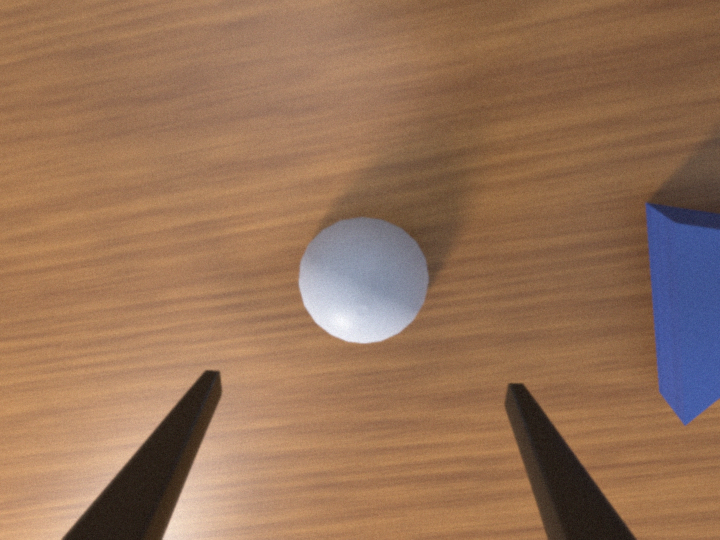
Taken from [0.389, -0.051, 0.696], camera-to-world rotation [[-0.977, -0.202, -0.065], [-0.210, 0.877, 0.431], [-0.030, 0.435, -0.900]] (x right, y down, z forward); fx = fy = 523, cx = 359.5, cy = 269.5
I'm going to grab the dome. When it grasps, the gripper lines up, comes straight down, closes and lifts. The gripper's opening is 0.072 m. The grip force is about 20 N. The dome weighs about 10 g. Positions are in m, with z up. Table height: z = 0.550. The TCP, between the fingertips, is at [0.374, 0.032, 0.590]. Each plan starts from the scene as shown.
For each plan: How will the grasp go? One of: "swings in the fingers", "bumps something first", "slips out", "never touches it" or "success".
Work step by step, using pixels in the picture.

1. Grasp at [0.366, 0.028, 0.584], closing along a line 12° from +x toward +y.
Open fingertips: [259, 363] and [535, 367]
Their height above the table: 0.034 m
Way in: clear.
Between the pads: nothing. They close 0.014 m short of it.
Answer: never touches it

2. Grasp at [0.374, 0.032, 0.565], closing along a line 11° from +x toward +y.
Open fingertips: [244, 328] and [487, 338]
Their height above the table: 0.015 m
Way in: clear.
The fingers overlap it by 0.004 m from their tips.
They meet a corner or a slope.
That's too steep for friction to hold.
Answer: slips out
